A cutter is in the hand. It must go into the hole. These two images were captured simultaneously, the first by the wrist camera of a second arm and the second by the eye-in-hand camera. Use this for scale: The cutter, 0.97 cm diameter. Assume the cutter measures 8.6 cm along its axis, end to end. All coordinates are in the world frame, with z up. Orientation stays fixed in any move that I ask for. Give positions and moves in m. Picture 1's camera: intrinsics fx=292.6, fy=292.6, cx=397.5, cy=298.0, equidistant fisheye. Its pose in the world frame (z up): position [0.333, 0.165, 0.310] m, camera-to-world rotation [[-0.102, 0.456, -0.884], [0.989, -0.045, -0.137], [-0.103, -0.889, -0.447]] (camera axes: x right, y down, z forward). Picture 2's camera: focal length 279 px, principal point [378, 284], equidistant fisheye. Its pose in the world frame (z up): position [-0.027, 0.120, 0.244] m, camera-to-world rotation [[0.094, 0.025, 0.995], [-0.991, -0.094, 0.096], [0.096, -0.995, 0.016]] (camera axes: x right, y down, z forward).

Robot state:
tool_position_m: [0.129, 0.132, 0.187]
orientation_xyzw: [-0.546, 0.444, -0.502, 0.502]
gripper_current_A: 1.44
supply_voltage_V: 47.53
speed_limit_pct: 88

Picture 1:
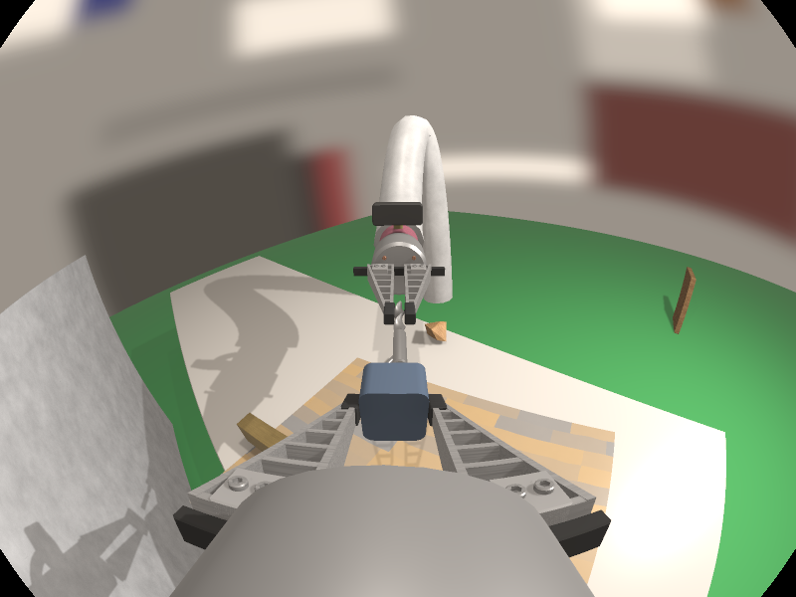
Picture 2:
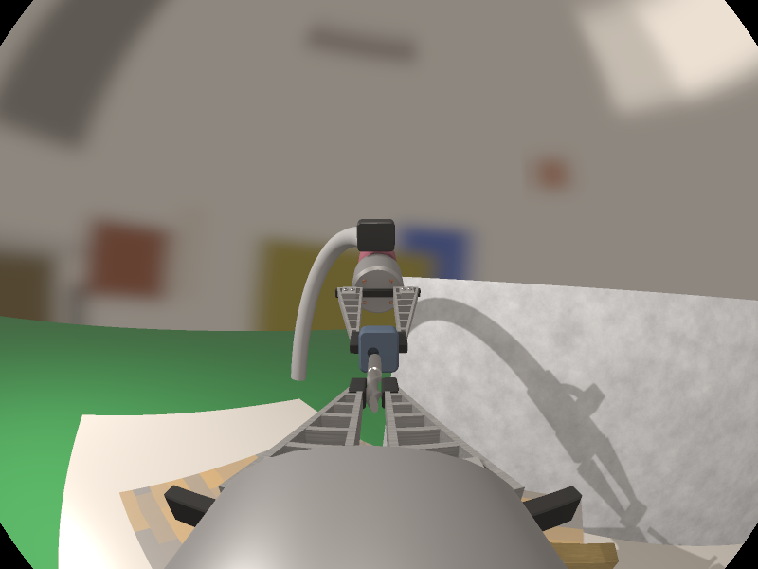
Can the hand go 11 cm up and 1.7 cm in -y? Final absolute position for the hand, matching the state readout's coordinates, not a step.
[0.129, 0.115, 0.297]

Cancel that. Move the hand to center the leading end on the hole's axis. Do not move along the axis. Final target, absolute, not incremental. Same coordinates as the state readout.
[0.129, 0.134, 0.187]
